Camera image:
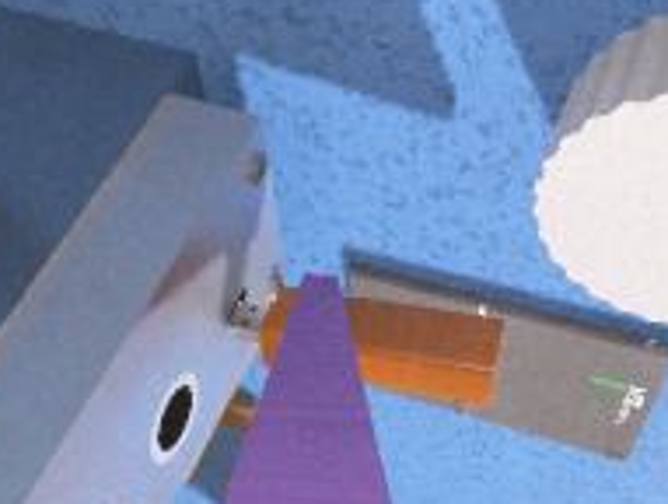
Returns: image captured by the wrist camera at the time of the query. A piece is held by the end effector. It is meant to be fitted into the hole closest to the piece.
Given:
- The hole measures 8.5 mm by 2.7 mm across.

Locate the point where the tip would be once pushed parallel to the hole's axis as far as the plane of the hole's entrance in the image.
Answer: (228, 317)
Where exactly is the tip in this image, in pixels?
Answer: (231, 318)
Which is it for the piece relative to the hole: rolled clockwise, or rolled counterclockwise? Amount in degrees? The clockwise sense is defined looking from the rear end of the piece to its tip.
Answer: Can't tell exactly from this view: probably between 22° clockwise and 11° counterclockwise. I'd look again from closer, or from another side.
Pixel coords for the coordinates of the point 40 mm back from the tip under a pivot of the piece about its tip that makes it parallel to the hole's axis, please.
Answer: (461, 390)
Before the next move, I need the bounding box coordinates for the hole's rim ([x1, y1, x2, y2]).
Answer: [225, 286, 247, 327]
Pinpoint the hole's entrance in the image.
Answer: (236, 307)
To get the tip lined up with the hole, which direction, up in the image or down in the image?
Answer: up
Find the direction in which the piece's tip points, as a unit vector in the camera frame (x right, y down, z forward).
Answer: [-0.96, -0.17, 0.20]
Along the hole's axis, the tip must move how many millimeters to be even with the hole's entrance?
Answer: 0.6 mm
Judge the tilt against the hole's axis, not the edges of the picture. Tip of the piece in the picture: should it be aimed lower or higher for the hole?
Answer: higher
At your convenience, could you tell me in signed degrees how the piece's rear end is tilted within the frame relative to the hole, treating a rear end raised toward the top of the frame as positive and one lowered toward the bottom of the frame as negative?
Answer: +8°
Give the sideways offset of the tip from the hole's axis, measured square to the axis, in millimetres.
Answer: 3.0 mm
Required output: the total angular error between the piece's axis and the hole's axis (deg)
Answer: 8°
